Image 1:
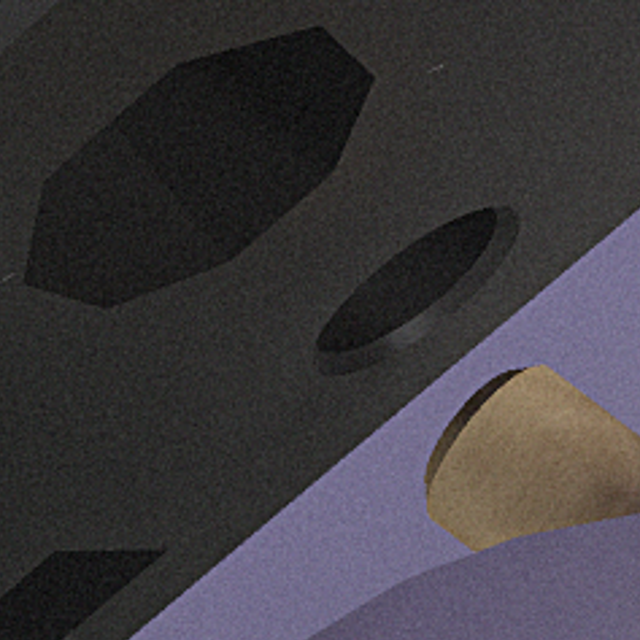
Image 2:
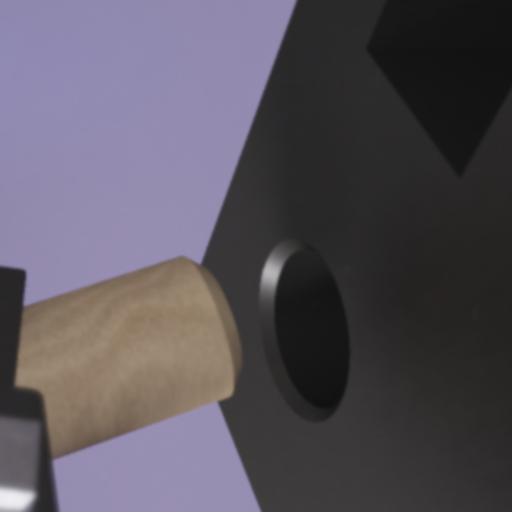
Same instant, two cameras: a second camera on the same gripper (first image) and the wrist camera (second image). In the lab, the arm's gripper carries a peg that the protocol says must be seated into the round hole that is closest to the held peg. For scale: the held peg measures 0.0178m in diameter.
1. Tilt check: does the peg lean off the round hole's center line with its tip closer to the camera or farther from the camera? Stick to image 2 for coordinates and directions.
Closer
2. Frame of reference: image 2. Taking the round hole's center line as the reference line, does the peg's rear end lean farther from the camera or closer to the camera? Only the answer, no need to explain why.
Farther
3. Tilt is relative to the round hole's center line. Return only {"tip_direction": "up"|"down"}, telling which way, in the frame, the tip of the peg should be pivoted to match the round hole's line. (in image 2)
{"tip_direction": "down"}
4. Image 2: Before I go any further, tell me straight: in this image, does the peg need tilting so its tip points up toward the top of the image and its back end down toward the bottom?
No
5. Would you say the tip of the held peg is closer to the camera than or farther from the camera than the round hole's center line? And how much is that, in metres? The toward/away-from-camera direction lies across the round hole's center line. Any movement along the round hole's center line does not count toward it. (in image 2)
0.003 m closer
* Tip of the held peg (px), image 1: (474,431)
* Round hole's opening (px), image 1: (418,293)
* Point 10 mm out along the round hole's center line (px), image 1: (489,379)
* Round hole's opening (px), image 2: (300,329)
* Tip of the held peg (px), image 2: (218,320)
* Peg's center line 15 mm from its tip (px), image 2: (102,360)
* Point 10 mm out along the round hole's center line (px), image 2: (230,338)
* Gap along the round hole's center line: 0.013 m
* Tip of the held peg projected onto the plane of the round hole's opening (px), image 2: (310,309)
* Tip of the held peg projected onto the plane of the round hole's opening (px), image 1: (384,322)
